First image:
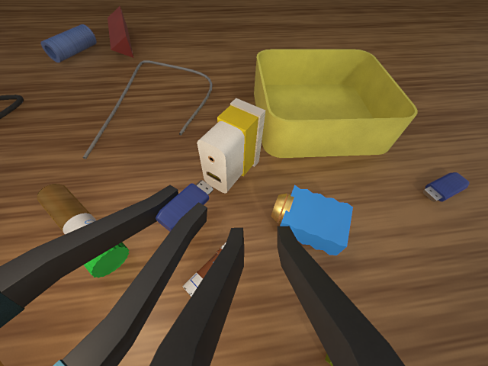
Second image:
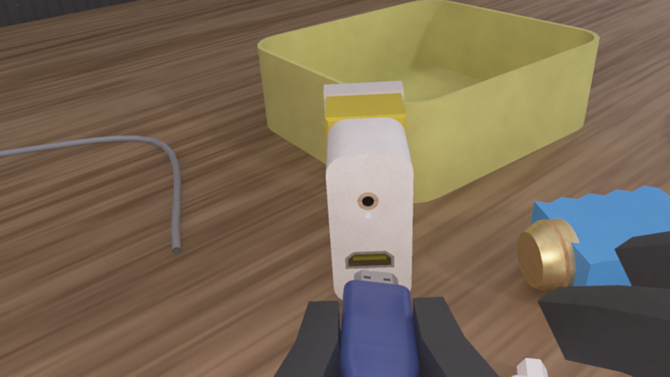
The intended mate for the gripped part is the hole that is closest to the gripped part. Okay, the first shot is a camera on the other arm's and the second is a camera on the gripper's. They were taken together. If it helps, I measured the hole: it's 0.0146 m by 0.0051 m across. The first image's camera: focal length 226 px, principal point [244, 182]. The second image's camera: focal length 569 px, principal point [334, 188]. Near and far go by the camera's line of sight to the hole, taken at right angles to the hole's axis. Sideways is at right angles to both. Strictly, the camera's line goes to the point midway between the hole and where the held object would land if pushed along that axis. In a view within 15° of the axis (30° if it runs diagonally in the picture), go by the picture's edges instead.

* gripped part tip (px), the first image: [207, 184]
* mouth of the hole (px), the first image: [213, 176]
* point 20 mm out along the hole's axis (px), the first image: [199, 192]
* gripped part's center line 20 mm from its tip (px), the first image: [190, 199]
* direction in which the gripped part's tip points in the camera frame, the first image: [0.56, -0.60, 0.57]
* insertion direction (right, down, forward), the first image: [0.54, -0.68, 0.50]
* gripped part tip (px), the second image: [375, 276]
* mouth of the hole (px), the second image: [369, 259]
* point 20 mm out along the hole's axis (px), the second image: [372, 300]
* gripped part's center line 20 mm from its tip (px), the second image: [377, 315]
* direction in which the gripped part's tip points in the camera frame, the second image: [0.05, -0.42, 0.91]
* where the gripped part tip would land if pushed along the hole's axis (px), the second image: [374, 255]
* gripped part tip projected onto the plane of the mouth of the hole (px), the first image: [214, 176]
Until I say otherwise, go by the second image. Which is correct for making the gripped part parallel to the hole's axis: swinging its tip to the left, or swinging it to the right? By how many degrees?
2° left
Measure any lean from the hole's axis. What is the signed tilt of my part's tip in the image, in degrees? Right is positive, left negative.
2°
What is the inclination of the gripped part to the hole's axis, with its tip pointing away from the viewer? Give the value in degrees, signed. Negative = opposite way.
6
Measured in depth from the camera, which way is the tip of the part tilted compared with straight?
Away from the camera
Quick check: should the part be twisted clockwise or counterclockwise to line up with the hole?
counterclockwise
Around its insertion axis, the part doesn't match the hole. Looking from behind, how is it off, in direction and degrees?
Clockwise by 9°
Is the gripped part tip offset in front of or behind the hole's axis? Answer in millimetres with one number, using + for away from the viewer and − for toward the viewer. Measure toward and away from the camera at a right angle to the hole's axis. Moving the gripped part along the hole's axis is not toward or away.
-2
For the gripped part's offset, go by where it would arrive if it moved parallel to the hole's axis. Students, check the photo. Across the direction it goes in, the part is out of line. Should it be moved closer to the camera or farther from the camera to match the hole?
Farther
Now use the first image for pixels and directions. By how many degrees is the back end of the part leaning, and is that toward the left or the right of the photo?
4°, toward the left.
